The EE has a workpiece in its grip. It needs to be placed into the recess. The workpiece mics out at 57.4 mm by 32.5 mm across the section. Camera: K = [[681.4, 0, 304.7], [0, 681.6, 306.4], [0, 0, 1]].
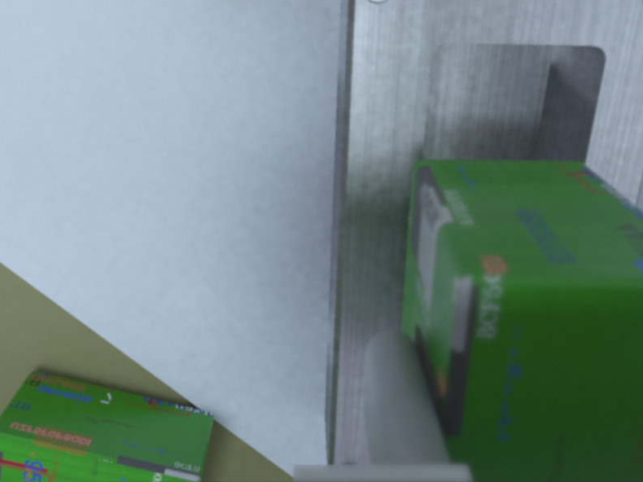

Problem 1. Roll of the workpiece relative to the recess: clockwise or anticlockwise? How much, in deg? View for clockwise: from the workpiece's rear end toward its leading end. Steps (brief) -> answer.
Across its leading end, its midline runs from [407, 293] to [555, 296]
Matched to the recess, that would run from [407, 292] to [555, 297]
So it's rolled about 1° anticlockwise
Final answer: anticlockwise, 1 deg
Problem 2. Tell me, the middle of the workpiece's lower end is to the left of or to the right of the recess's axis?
left
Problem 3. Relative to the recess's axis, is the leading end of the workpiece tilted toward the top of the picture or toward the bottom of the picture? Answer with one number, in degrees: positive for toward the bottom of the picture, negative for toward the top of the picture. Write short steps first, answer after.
Leading end at [481, 295]
50 mm back along its center line: [546, 445]
If it were straight, that would be at [562, 441]
The difference has a component of 4.8 px toward the bottom of the picture
At about 5.79 px/mm, that's 4.8 / 5.79 = 0.8 mm
Its rear end leans asin(0.8 / 50) = 1° that way, so its leading end points toward the top of the picture
Final answer: -1
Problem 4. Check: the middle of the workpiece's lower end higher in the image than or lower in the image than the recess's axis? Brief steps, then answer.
Leading end at [481, 295], recess at [499, 190]
Gap along the axis ≈ 16.1 mm
Pushed straight in, it lands at [464, 265]
Its miss has a component of 75.3 px toward the bottom of the picture
Scale that way ≈ 4.26 px/mm
Offset = 75.3 / 4.26 = 17.7 mm
Final answer: lower
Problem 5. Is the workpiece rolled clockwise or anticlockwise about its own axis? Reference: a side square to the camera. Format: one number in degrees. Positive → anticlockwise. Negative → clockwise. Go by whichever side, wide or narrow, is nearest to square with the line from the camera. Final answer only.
-27
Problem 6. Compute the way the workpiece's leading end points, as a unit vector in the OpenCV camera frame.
[0.04, -0.45, 0.89]
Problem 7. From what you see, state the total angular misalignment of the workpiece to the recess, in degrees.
3 deg
